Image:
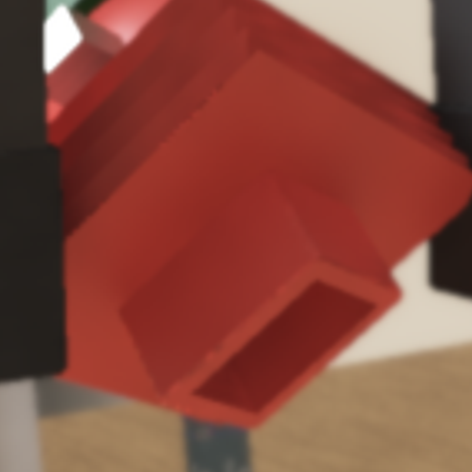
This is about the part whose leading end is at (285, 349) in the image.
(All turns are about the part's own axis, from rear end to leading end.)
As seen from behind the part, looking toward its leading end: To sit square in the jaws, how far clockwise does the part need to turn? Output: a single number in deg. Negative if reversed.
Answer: +30
